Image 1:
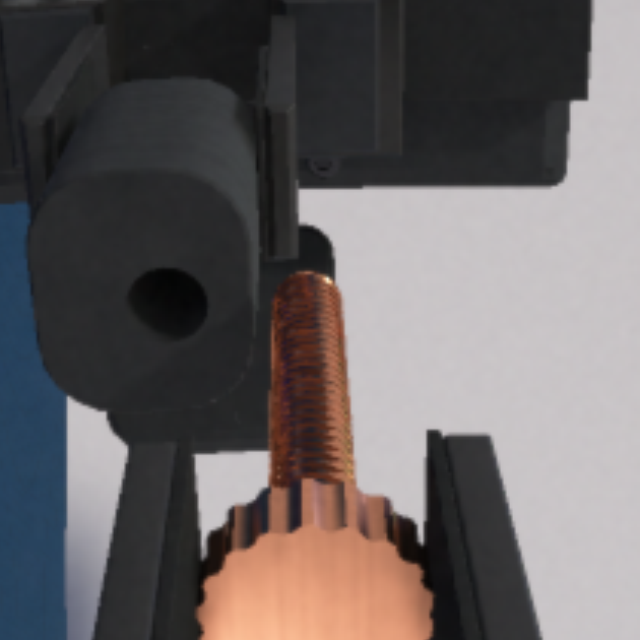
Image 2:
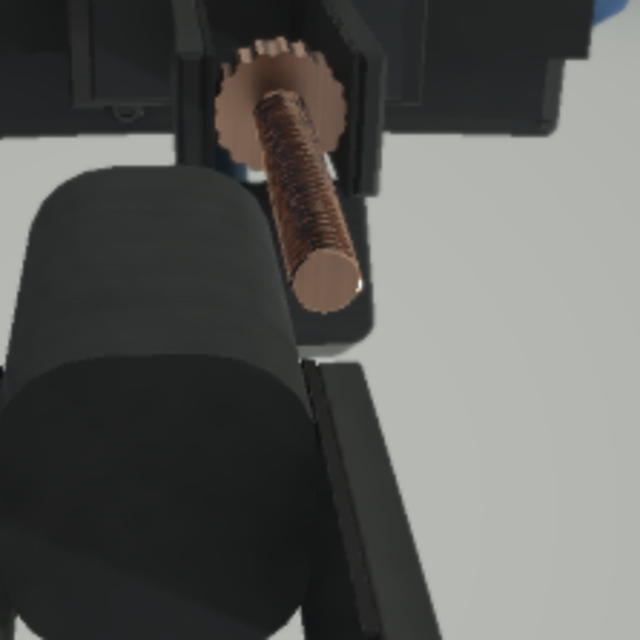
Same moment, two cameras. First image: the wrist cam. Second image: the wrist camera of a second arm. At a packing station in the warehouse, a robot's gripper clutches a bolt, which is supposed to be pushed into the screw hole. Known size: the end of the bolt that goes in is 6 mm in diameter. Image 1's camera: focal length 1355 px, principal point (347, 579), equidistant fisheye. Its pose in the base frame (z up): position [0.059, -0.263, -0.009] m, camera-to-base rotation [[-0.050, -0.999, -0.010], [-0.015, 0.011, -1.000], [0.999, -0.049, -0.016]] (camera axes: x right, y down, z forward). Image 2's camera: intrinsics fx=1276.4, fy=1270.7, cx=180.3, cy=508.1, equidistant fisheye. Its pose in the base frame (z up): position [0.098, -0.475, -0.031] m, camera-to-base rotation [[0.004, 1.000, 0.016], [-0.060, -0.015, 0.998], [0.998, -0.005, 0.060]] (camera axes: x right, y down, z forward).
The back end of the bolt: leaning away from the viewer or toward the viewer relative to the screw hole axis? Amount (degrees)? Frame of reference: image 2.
toward, 3 degrees

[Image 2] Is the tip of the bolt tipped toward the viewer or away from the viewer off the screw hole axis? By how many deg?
away, 3 degrees
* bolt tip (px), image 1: (307, 301)
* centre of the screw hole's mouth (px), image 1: (167, 305)
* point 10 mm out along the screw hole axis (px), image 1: (156, 356)
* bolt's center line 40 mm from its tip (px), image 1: (315, 607)
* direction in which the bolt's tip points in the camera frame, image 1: [-0.04, -0.63, 0.78]
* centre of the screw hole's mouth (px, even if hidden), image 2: (177, 286)
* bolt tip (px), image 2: (326, 282)
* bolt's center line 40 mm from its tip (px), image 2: (277, 104)
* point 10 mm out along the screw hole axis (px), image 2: (174, 236)
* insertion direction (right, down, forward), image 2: [0.03, 0.58, -0.81]
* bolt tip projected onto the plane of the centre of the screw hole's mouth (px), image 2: (326, 284)
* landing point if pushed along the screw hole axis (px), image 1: (307, 299)

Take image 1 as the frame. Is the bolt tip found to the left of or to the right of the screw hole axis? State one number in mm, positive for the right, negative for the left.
11.8

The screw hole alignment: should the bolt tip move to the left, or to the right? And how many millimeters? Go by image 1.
left, 11.8 mm
